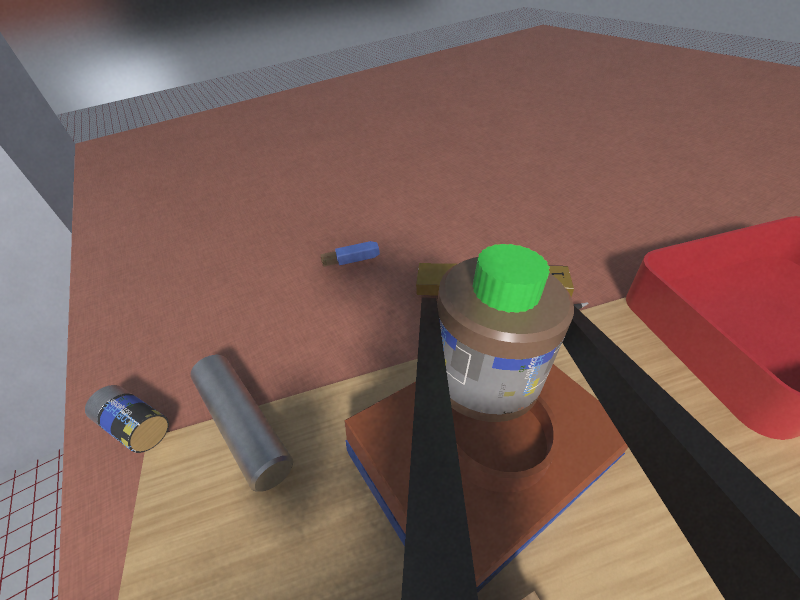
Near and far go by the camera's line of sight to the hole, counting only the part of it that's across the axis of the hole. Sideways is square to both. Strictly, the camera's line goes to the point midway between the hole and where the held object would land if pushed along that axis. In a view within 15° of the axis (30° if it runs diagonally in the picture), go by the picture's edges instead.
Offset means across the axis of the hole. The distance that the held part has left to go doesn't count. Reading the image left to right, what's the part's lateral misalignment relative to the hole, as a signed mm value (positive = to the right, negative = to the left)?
-13.1 mm
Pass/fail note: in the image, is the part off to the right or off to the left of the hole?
Off to the left
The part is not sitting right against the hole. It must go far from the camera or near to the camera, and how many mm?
Far from the camera, by 10.0 mm.
